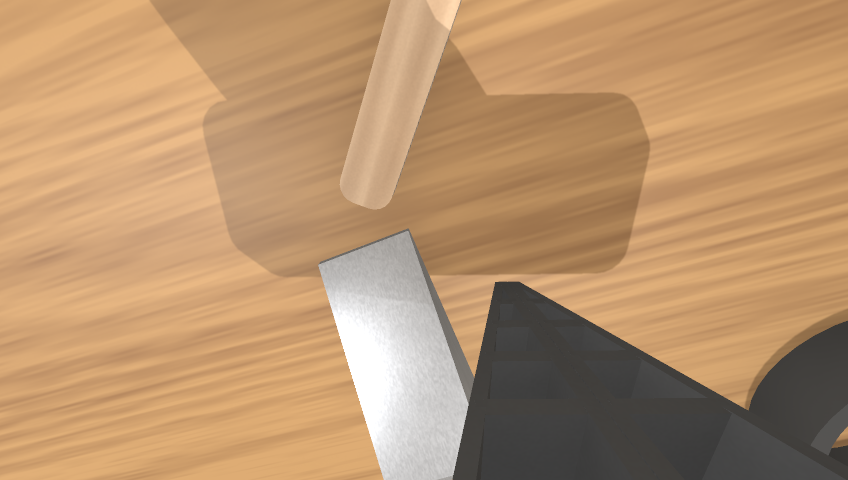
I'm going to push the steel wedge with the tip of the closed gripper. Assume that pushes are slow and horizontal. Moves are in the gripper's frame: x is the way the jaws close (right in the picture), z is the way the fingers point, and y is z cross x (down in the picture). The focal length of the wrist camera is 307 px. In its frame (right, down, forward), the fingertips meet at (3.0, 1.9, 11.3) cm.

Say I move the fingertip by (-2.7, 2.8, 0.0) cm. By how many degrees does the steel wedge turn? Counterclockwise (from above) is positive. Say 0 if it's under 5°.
0
